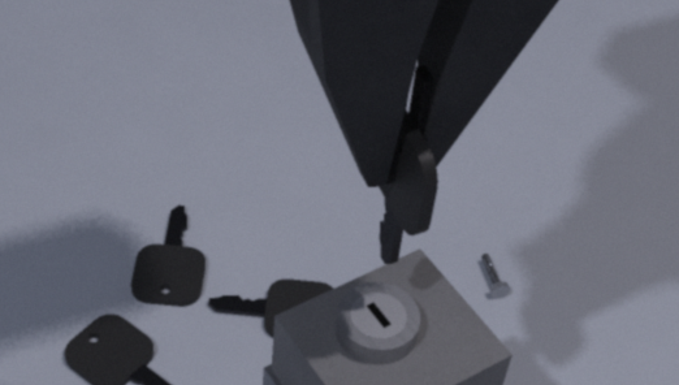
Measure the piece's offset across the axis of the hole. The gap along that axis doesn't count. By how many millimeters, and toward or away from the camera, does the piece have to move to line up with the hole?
4.9 mm toward the camera.
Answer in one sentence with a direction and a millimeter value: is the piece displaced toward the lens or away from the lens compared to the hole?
It is displaced 4.9 mm away from the lens.
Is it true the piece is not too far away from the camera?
No
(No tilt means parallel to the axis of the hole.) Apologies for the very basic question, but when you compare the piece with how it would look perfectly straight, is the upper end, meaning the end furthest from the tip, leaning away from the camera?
No
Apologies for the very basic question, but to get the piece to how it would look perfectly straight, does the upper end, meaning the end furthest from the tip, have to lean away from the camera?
Yes
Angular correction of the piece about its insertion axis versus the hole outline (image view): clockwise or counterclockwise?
counterclockwise
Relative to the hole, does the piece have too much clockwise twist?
Yes.
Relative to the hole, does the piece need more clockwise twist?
No.
